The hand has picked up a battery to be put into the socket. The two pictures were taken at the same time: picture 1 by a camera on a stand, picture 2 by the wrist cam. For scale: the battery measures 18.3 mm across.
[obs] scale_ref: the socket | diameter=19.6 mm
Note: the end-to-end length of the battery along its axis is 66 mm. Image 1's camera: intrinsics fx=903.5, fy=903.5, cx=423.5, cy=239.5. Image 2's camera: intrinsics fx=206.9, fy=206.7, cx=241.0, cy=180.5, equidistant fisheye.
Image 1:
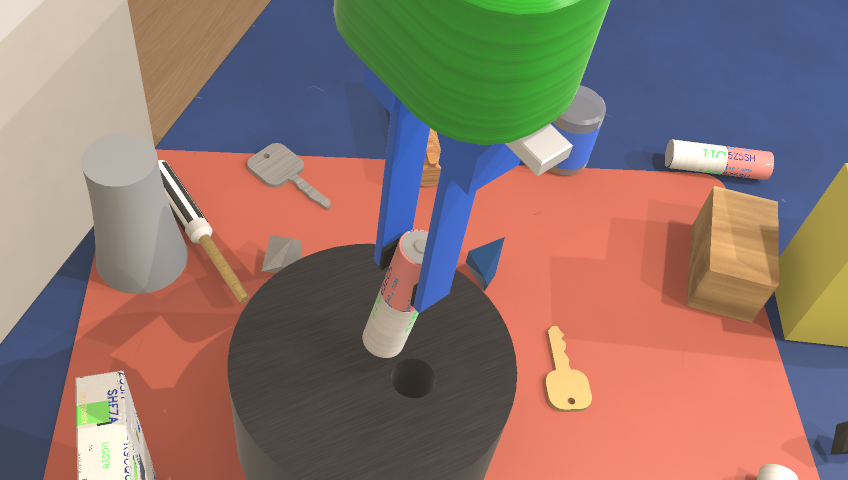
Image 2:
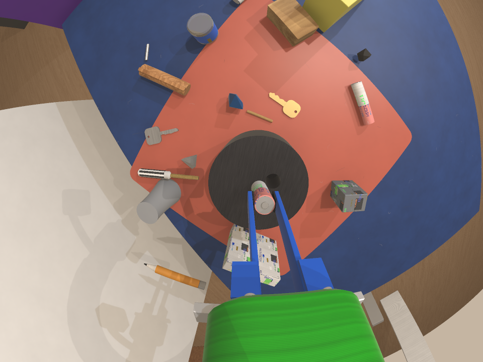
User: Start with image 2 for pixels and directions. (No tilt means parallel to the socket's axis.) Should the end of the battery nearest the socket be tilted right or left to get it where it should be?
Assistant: right

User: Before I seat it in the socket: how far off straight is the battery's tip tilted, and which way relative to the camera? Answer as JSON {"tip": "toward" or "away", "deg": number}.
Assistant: {"tip": "away", "deg": 8}

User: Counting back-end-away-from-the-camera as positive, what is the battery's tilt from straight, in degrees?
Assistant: -8 degrees

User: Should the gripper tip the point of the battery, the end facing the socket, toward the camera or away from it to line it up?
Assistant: Toward the camera

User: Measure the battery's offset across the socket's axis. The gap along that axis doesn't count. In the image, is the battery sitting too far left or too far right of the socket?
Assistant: Left

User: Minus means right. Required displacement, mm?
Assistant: -17.9 mm

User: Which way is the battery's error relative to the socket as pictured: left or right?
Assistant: Left

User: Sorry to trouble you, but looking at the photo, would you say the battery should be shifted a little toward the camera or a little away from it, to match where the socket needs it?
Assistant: toward

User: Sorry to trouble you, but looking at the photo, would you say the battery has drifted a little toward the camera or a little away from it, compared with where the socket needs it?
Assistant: away

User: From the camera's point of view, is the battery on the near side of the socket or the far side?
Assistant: The far side.
